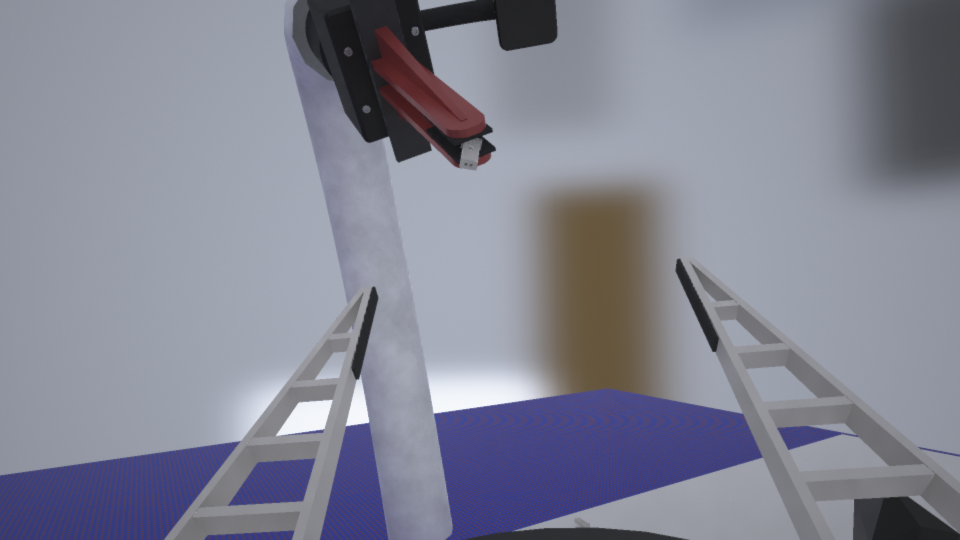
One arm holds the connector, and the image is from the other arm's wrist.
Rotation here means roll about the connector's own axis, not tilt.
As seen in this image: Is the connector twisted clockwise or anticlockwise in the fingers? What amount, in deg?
clockwise, 19.7°

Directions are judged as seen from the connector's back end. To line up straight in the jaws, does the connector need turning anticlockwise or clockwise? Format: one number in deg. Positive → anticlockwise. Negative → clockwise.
-19.7

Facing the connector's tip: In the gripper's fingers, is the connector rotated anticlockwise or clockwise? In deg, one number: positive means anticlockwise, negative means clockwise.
-19.7

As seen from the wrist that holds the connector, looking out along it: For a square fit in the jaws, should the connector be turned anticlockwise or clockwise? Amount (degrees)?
clockwise, 19.7°
